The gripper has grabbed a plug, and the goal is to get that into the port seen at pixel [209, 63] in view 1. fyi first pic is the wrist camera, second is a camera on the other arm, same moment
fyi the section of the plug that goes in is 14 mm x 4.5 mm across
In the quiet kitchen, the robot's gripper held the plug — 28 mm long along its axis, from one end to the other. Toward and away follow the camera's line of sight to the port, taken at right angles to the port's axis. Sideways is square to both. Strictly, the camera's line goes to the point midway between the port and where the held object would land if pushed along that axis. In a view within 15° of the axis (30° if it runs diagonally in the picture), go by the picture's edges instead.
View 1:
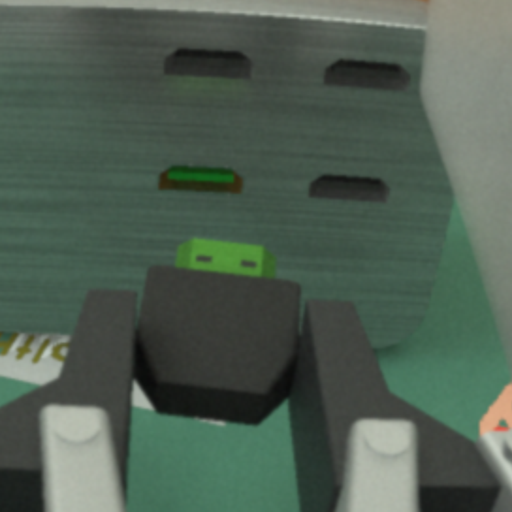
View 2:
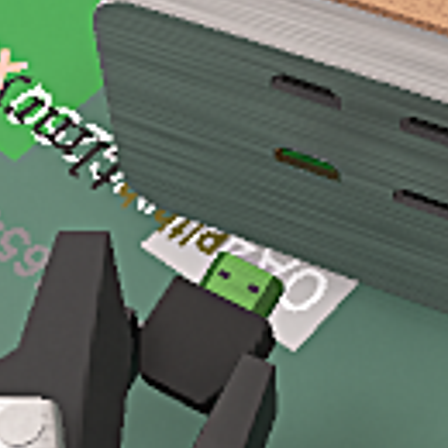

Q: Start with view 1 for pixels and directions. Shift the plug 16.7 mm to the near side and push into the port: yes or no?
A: No. Tilt the plug's tail end 7° right and 8° to the near side, pivoting on its tip. Then make that move, and slide it straight in.
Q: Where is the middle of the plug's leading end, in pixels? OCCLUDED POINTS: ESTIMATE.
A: [227, 252]
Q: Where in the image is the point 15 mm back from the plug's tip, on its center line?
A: [218, 329]
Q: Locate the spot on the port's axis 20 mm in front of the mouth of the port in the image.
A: [213, 115]
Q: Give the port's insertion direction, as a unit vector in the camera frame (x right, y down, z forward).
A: [0.06, -0.62, 0.78]
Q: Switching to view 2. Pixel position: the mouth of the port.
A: [305, 90]
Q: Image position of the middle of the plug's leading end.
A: [252, 268]
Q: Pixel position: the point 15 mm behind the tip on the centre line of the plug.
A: [209, 335]
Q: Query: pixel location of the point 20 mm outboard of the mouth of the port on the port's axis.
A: [259, 166]
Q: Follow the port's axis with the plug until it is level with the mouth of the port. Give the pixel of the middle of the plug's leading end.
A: [318, 151]
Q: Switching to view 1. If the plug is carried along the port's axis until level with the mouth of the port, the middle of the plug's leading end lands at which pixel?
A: [219, 155]
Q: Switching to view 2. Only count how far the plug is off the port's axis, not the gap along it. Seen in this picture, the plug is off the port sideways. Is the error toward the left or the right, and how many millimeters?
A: Toward the right, 8.1 mm
